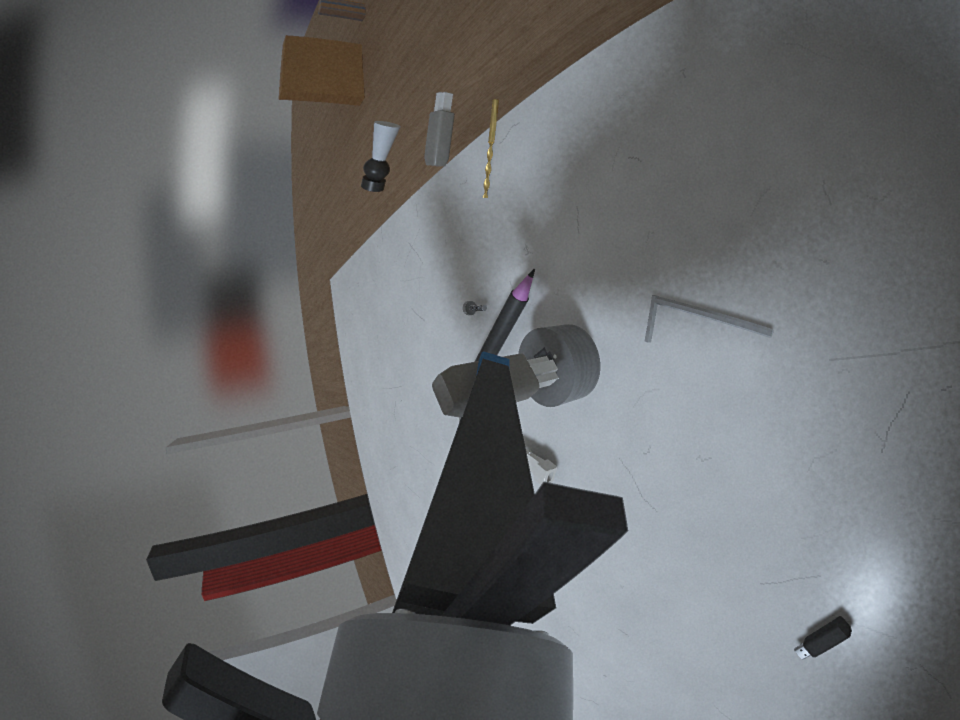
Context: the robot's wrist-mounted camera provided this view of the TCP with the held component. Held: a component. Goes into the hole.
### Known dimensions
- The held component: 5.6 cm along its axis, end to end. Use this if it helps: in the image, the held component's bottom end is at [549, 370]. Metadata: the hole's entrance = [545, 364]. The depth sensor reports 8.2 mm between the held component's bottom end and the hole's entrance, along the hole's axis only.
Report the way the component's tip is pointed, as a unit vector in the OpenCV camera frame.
[0.81, -0.15, 0.57]
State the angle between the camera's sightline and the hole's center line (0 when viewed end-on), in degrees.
46°
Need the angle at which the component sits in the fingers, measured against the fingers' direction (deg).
52°
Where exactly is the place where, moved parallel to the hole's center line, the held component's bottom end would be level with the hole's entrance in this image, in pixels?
[561, 367]
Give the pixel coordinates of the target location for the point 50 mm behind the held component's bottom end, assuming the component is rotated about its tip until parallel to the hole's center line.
[456, 391]
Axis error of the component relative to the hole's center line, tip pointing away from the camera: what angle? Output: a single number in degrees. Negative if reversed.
0
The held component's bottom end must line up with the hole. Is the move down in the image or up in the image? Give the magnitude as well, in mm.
Up, 3 mm
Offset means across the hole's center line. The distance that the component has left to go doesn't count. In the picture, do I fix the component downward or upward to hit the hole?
Fix it upward in the picture.
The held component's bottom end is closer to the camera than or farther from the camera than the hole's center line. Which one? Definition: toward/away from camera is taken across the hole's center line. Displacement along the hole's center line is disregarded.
Closer
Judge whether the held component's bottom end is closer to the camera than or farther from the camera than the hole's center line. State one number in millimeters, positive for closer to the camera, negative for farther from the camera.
10
